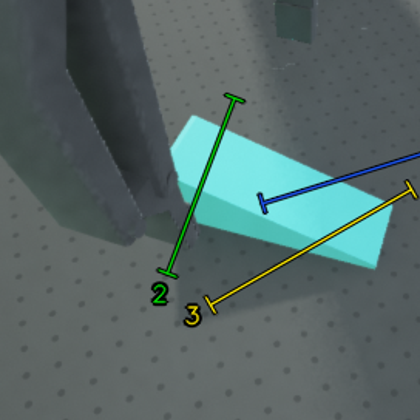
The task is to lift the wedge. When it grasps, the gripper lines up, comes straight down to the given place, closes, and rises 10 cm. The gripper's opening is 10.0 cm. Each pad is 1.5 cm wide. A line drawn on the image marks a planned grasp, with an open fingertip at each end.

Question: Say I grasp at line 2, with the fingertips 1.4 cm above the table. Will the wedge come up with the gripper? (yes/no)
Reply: yes
